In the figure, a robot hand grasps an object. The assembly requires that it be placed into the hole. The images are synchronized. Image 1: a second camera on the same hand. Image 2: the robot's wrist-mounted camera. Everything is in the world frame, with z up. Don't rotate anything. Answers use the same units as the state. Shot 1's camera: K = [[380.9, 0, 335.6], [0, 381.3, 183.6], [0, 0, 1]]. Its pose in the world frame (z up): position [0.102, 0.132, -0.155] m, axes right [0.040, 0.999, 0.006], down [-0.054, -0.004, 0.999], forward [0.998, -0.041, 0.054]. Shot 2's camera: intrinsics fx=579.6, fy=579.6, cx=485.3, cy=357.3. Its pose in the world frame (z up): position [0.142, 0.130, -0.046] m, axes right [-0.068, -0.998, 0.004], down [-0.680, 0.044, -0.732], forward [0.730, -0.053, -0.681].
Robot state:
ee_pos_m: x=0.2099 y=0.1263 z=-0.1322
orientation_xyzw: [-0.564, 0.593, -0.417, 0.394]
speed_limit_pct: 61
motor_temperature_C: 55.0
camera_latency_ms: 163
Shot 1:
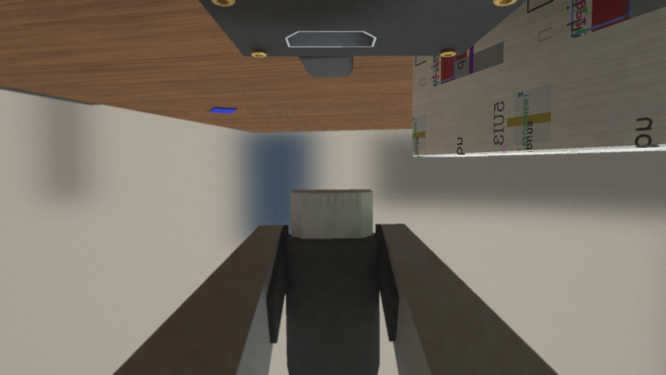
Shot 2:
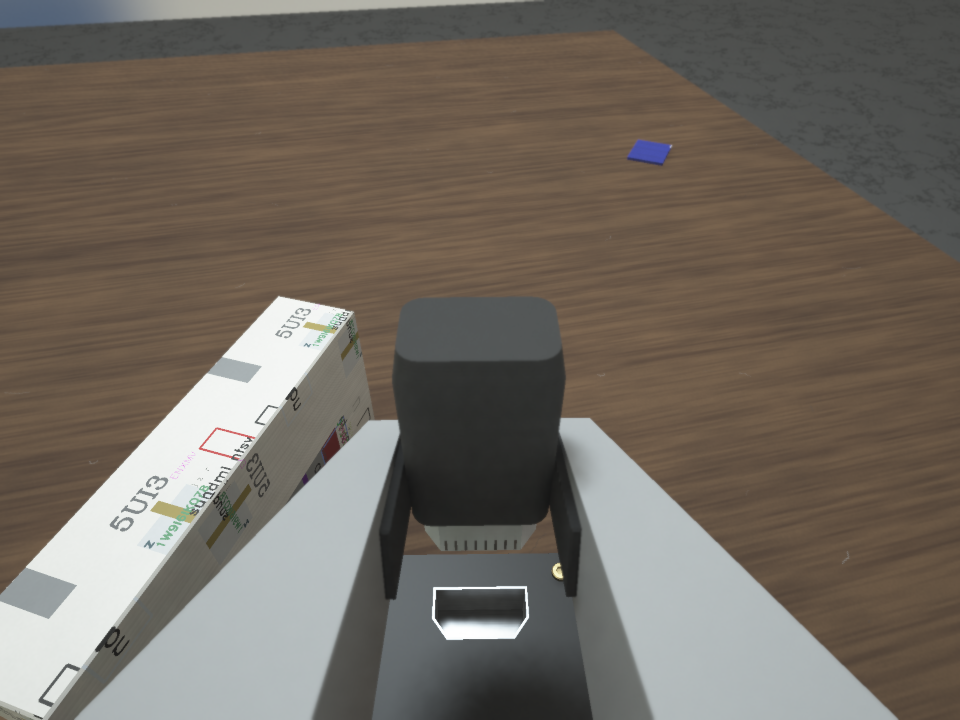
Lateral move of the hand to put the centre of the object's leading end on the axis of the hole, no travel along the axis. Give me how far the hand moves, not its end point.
x=0.0000 y=0.0001 z=0.0000
